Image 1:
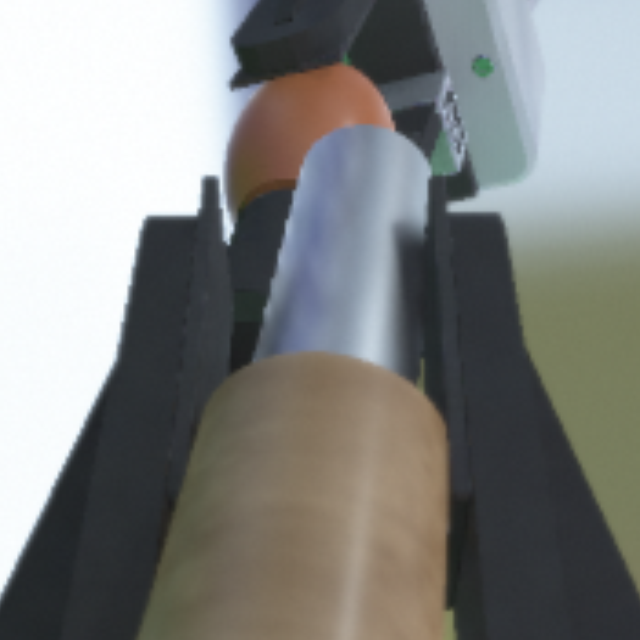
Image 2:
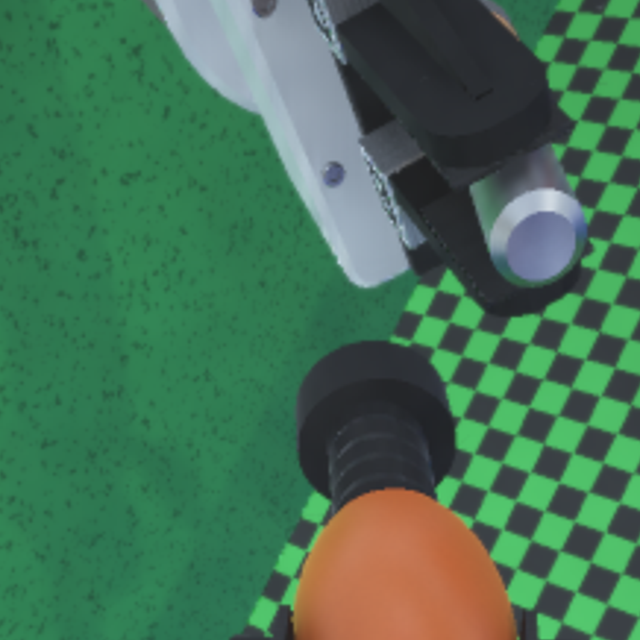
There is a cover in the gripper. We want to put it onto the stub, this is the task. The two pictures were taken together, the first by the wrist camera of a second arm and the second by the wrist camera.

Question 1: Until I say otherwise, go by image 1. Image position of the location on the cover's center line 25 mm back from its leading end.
x=288, y=248
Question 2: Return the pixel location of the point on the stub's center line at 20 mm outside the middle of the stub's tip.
x=381, y=86
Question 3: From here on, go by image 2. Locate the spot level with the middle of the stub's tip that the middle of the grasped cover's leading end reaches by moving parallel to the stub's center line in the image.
x=370, y=398
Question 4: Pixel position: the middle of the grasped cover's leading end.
x=372, y=409
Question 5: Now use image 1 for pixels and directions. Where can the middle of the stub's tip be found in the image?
x=367, y=173
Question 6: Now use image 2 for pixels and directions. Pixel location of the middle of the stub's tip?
x=540, y=246
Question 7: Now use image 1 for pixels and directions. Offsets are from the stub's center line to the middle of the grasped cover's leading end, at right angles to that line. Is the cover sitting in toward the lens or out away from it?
out
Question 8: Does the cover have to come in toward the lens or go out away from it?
in
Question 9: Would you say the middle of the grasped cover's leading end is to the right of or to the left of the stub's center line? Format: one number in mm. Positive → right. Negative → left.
-8
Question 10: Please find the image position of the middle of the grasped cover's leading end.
x=257, y=365
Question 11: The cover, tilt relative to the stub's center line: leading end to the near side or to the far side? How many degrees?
1 degree to the far side
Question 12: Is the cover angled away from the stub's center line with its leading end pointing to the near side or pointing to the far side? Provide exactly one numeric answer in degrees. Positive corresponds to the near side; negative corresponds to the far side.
-1
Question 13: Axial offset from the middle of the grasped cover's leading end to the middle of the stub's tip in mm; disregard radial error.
3 mm
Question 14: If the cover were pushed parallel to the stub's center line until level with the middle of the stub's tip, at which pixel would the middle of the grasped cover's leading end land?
x=253, y=381
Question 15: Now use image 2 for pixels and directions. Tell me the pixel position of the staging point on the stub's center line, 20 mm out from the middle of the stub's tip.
x=570, y=323
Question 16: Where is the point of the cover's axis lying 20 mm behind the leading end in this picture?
x=383, y=491
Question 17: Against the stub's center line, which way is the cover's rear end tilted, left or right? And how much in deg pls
1 degree right
